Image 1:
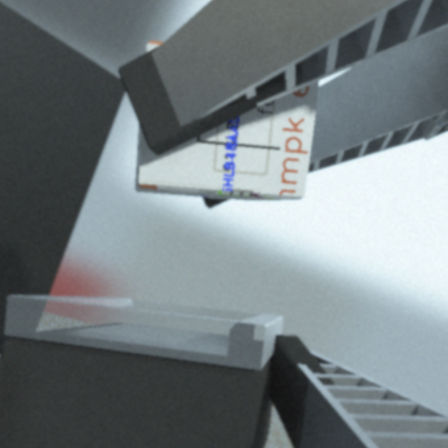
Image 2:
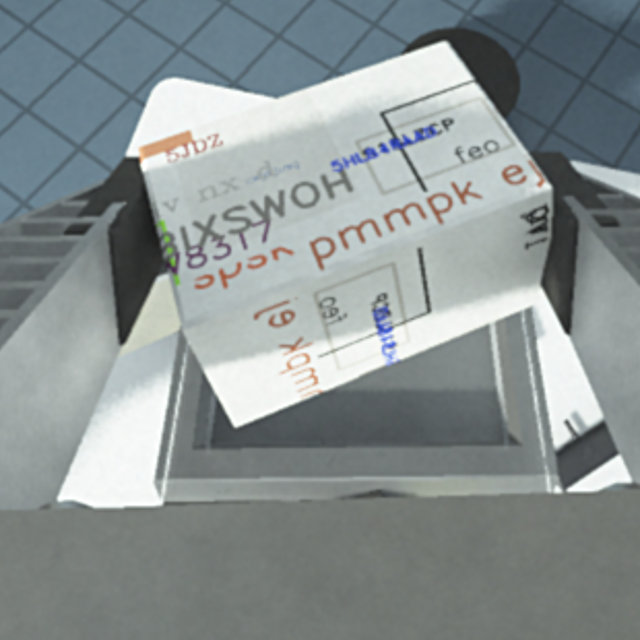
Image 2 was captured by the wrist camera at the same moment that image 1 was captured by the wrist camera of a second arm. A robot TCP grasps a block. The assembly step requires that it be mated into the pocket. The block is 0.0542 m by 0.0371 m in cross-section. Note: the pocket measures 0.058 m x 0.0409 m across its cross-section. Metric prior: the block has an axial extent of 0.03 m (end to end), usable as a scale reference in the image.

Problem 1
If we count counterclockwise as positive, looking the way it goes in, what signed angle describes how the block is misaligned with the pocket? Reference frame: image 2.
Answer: 20°
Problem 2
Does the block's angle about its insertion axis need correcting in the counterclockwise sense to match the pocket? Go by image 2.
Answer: No.
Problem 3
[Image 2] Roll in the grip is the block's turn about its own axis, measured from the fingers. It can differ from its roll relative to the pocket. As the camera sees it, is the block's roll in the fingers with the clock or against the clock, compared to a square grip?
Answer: against the clock
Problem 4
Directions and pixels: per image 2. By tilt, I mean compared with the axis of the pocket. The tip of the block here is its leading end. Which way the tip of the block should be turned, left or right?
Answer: It should be turned to the left.
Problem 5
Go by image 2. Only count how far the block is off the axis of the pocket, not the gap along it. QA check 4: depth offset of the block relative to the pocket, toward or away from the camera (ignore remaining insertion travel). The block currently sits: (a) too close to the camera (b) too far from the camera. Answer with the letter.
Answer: a
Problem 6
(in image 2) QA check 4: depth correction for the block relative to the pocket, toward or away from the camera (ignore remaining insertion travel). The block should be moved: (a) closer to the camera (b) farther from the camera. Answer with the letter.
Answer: b
